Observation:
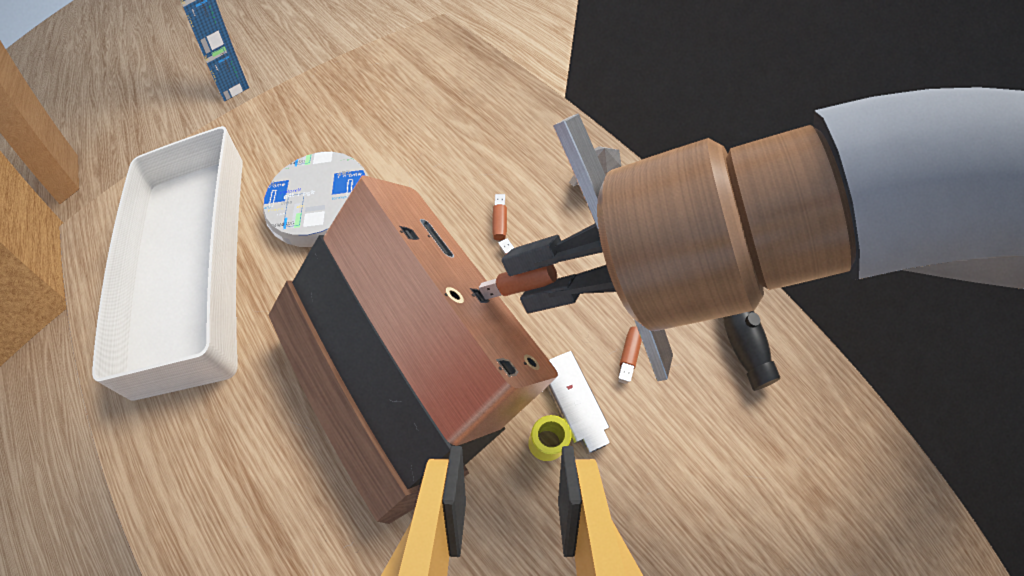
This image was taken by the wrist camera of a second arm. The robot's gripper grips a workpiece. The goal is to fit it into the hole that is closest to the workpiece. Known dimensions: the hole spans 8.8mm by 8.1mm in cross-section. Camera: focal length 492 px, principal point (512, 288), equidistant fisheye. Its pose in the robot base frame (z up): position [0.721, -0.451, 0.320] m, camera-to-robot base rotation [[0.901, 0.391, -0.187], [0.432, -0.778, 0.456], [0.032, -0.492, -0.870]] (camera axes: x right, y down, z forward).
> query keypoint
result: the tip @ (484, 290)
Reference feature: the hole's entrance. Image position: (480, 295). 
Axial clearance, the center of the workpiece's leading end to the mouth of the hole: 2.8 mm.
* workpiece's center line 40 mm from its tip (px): (547, 272)
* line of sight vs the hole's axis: 65°
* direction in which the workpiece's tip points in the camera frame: [-0.82, 0.22, 0.53]
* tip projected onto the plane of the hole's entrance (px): (481, 293)
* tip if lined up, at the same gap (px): (483, 292)
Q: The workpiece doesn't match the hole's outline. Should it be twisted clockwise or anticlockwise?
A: clockwise
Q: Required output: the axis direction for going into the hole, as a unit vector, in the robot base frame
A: [-0.35, -0.64, -0.68]
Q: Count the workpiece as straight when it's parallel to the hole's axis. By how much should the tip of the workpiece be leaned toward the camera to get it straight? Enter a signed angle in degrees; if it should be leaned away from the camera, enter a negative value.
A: 17°
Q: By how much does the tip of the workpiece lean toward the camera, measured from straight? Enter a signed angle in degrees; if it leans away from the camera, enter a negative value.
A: -17°
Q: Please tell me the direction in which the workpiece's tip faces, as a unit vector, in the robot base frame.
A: [-0.75, -0.28, -0.59]
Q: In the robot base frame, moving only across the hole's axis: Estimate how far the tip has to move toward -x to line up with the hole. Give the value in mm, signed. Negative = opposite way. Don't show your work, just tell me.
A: -0.7
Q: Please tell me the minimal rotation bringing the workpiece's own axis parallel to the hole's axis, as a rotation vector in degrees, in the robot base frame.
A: [-11, -18, 23]
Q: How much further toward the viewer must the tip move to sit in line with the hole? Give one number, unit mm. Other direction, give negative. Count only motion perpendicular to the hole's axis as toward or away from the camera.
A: 2.6
